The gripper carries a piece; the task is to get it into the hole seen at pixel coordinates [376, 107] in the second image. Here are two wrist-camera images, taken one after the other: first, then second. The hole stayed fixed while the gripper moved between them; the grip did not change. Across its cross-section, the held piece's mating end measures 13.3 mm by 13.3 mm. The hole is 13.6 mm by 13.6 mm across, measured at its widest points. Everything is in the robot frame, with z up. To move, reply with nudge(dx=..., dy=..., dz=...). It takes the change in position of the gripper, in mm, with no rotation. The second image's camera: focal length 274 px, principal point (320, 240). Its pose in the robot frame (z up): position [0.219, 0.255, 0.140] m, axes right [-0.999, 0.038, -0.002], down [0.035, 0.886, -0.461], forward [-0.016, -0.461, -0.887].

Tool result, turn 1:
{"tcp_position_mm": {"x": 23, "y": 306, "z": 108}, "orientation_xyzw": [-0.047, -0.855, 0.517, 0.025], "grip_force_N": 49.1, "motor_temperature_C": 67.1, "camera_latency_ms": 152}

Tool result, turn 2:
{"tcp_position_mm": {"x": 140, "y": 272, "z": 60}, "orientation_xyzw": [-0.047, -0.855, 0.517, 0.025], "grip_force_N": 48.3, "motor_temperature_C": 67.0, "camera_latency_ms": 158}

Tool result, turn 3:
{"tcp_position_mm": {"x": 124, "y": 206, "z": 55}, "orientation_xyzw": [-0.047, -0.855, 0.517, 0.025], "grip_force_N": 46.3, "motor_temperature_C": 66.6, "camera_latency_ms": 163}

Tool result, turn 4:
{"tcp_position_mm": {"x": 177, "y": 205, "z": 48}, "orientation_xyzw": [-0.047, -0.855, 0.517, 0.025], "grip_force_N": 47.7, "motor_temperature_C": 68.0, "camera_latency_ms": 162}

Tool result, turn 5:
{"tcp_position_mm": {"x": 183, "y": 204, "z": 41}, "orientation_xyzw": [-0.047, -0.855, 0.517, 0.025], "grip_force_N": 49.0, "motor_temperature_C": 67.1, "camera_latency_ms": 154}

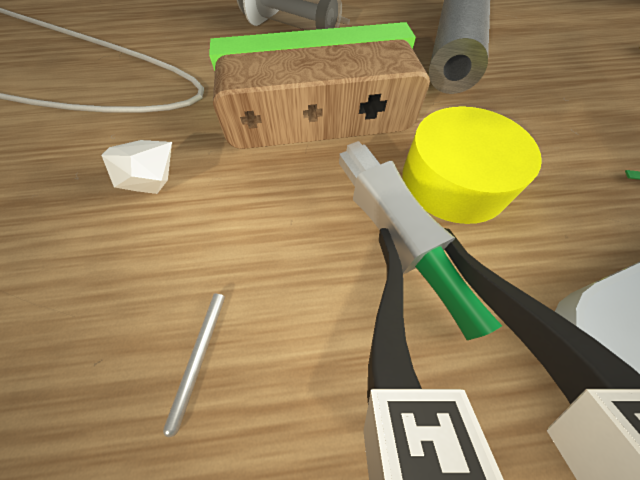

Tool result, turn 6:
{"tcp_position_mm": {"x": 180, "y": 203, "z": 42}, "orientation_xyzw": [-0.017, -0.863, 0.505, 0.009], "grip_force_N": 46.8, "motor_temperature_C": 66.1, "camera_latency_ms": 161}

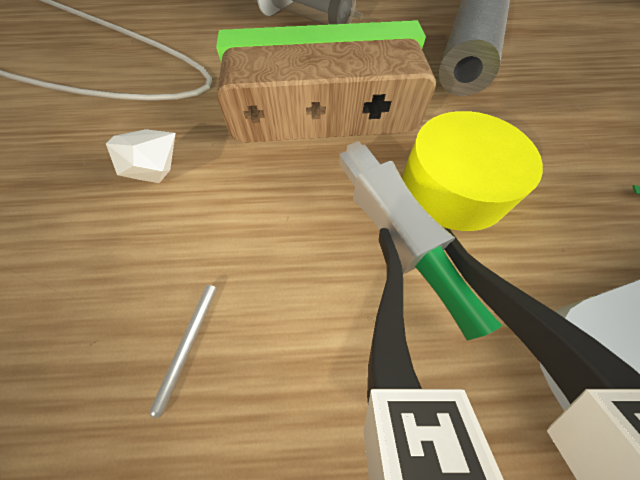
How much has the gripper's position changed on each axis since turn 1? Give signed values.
{"x": 157, "y": -103, "z": -66}
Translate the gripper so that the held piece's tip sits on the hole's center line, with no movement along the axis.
nudge(dx=-15, dy=-1, dz=5)
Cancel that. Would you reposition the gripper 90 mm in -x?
nudge(dx=-90, dy=0, dz=0)
